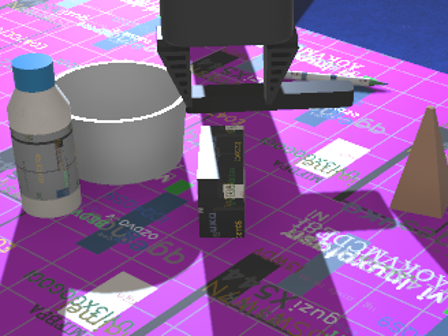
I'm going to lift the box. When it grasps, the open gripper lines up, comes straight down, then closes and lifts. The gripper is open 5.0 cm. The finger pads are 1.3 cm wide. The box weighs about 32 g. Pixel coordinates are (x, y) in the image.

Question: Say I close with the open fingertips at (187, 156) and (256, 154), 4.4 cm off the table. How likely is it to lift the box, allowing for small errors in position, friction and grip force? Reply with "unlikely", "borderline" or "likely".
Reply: likely
